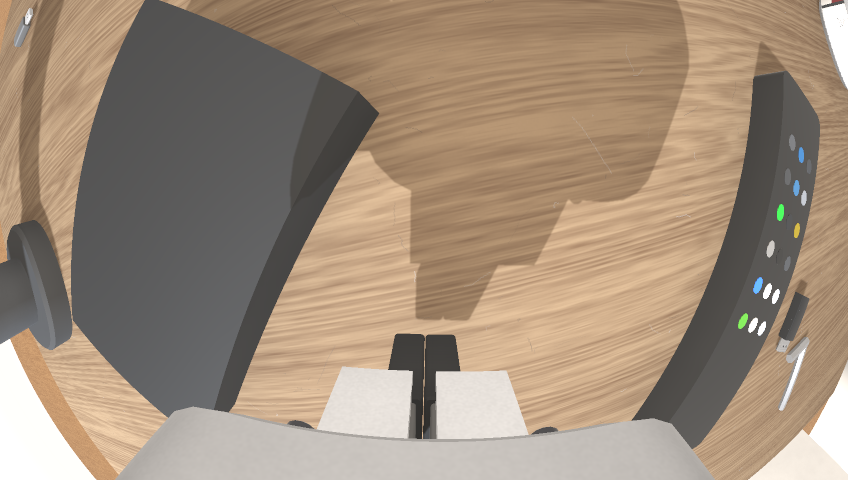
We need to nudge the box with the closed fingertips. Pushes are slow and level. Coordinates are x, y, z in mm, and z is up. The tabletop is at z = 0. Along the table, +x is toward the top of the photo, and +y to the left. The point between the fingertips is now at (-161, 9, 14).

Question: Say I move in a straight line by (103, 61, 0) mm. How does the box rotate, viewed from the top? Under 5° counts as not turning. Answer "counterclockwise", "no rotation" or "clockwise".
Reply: counterclockwise
